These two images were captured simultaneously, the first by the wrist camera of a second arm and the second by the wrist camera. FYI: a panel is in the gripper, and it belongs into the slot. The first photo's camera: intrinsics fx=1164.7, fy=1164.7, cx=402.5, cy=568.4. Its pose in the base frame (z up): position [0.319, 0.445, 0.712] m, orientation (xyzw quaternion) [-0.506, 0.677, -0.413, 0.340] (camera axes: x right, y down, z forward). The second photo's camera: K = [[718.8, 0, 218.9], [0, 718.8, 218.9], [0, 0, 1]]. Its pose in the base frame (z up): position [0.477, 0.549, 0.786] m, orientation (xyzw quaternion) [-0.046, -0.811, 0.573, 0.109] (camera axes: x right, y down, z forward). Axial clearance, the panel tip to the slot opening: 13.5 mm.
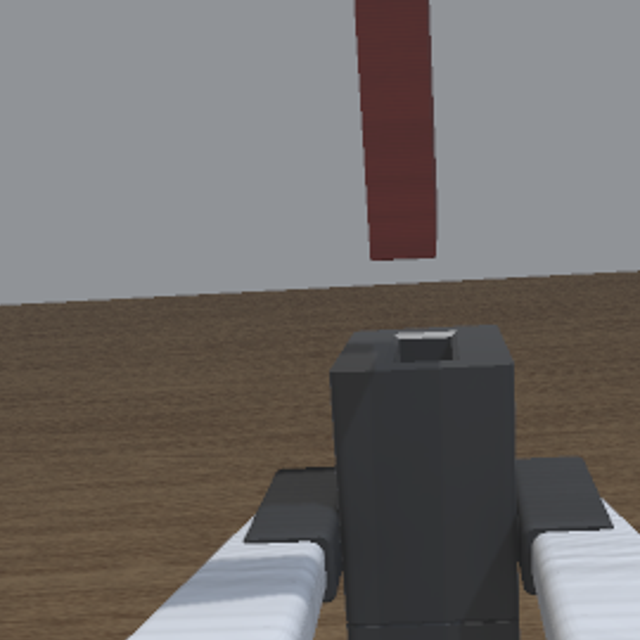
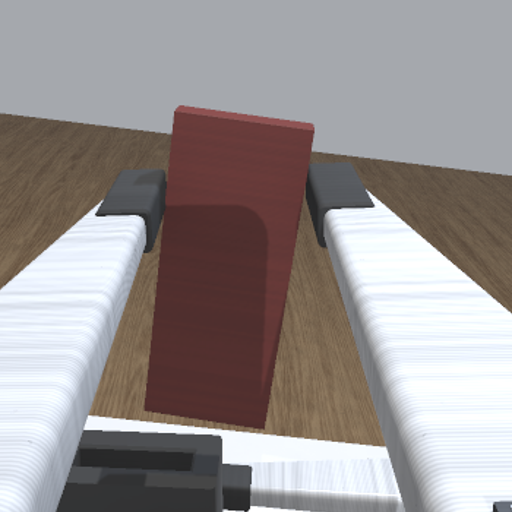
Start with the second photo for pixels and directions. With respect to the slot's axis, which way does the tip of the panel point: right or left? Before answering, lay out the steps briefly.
Tip at (205, 412)
50 mm back along its center line: (233, 205)
If it were straight, that would be at (200, 203)
The difference has a component of 31.8 px right
At about 4.87 px/mm, that's 31.8 / 4.87 = 6.5 mm
Its rear end leans asin(6.5 / 50) = 7° that way, so its tip points left
Final answer: left

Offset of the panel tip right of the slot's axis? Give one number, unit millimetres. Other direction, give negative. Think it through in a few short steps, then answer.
Tip at (205, 412), slot at (133, 457)
Gap along the axis ≈ 13.5 mm
Pushed straight in, it lands at (206, 462)
Its miss has a component of 72.9 px right
Scale that way ≈ 4.27 px/mm
Offset = 72.9 / 4.27 = 17.1 mm
Final answer: +17.1

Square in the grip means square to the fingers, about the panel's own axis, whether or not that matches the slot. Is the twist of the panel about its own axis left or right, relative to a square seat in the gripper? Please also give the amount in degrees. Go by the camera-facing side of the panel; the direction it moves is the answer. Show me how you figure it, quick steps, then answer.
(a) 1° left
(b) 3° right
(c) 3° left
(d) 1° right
Across its tip, its midline runs from (146, 403) to (264, 422)
Square in the fingers, that would run from (145, 405) to (264, 420)
So it's rolled about 3° left
Final answer: c

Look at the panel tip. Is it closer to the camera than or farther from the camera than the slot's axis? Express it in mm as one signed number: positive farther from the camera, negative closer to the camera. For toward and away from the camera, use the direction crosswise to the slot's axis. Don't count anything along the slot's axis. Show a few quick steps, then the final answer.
The second photo: tip at (205, 412), slot at (133, 457)
The first photo: tip at (407, 235), slot at (423, 345)
Let g be the gap along the axis, d the offset away from the second photo's camera, and s the offset to the right in the second photo
s ≈ 17.1 mm
In the second photo it looks 7.9 mm out along the axis: 0.8 g + 0.6 d - 0.04 s = 7.9
In the first photo it looks -1.2 mm across the axis (right is positive): 0.99 d + 0.15 s = -1.2
Solving: g = 13.6 mm, d = -3.8 mm
Final answer: -3.8

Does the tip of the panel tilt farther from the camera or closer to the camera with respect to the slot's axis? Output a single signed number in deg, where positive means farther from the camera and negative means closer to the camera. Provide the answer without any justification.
+1

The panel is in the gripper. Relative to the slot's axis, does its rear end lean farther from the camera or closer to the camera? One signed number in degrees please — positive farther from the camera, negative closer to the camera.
-1
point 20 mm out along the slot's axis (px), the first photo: (416, 173)
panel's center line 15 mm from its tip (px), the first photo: (399, 80)
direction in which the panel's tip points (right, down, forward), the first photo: [0.05, 0.90, 0.43]
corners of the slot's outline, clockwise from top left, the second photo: (79, 445), (193, 450), (190, 469), (71, 464)
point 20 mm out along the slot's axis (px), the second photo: (128, 383)
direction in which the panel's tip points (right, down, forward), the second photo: [-0.12, 0.94, 0.33]
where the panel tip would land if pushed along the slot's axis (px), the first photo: (413, 365)
